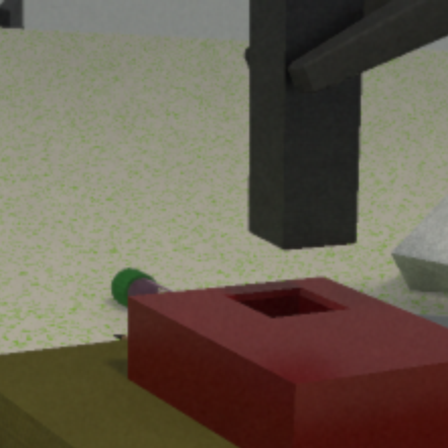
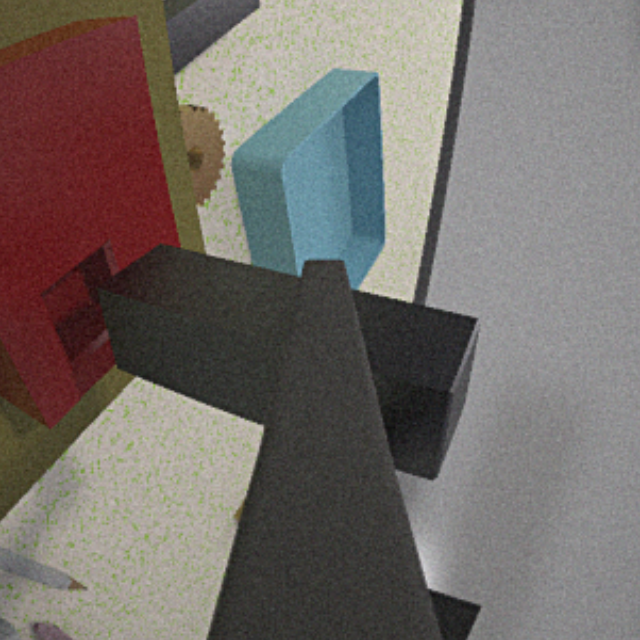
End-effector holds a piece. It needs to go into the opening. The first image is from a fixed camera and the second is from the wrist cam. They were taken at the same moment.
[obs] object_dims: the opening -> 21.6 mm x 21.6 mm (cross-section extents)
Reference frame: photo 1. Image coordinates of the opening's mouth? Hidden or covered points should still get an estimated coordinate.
(287, 302)
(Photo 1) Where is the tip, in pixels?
(302, 238)
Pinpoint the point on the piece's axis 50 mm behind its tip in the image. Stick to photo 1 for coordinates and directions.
(305, 39)
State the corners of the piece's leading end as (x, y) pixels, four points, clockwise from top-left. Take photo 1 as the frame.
(251, 233), (319, 227), (353, 244), (283, 250)
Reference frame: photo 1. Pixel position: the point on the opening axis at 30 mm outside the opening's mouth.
(291, 190)
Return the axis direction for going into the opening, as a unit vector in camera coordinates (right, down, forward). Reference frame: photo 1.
[-0.06, 0.93, 0.36]
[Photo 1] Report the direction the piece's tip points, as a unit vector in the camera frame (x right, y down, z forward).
[-0.04, 0.92, 0.38]
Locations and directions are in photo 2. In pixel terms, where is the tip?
(136, 304)
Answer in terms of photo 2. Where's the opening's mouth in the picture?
(89, 306)
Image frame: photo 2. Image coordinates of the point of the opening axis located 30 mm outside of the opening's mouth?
(180, 342)
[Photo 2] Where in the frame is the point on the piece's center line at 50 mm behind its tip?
(344, 368)
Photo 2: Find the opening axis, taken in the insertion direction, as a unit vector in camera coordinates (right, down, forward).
[-0.89, -0.22, 0.39]
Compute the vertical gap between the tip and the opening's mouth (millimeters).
18.5 mm
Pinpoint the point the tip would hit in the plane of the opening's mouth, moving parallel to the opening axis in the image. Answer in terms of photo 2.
(83, 284)
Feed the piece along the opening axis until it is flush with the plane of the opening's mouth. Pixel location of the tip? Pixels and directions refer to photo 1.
(298, 308)
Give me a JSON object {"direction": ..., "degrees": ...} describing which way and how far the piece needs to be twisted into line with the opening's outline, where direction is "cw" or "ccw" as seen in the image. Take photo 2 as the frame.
{"direction": "ccw", "degrees": 6.5}
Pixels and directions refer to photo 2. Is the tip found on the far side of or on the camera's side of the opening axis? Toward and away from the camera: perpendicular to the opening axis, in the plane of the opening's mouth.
Camera's side
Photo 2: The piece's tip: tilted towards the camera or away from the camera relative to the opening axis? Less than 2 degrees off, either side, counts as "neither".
neither
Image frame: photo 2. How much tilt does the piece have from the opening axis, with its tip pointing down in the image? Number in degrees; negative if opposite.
1.4
